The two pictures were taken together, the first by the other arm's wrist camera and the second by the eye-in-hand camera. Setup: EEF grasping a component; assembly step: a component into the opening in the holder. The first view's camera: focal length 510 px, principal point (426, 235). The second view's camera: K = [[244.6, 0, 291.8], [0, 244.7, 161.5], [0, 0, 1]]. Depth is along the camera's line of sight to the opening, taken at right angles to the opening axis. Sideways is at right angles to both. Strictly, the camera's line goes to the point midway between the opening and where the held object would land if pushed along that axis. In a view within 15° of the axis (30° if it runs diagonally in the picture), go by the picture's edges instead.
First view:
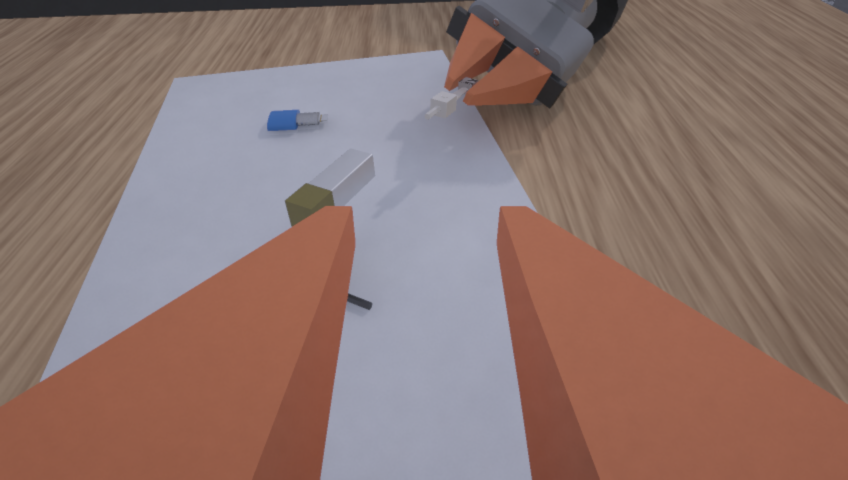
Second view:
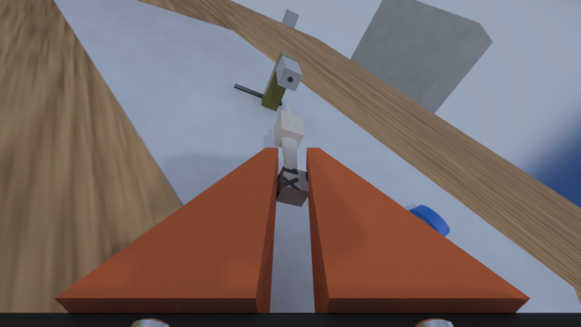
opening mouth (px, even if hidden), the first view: (362, 162)
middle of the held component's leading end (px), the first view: (427, 116)
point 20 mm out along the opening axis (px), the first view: (384, 143)
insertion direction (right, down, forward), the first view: [-0.47, 0.59, -0.66]
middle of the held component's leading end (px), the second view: (286, 108)
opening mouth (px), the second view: (290, 79)
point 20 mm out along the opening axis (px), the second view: (292, 89)
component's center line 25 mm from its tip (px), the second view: (288, 137)
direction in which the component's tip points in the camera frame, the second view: [-0.05, -0.64, 0.76]
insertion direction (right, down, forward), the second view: [-0.09, -0.59, 0.81]
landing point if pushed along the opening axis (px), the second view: (280, 75)
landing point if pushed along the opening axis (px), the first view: (374, 165)

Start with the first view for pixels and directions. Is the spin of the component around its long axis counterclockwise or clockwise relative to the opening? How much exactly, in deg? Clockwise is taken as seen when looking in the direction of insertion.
Can't tell exactly from this view: somewhere between 17.0° clockwise and 25.0° counterclockwise. A closer look or another angle would help.

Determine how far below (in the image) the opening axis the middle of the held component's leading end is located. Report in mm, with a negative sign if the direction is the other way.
5.1

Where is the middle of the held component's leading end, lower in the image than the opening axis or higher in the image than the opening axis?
lower

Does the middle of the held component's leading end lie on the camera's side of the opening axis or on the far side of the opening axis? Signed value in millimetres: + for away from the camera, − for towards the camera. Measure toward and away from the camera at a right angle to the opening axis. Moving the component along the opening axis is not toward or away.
-4.8

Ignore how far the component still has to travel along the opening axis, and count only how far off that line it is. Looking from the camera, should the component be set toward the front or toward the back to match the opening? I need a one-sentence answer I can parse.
It should be set toward the back.

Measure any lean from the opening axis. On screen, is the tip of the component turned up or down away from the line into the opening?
up

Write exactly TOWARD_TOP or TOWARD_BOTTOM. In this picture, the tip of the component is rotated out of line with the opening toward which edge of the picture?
TOWARD_TOP

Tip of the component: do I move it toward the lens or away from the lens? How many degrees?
Away from the lens, 3.0°

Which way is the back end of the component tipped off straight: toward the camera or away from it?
The back end is tipped away from the camera.
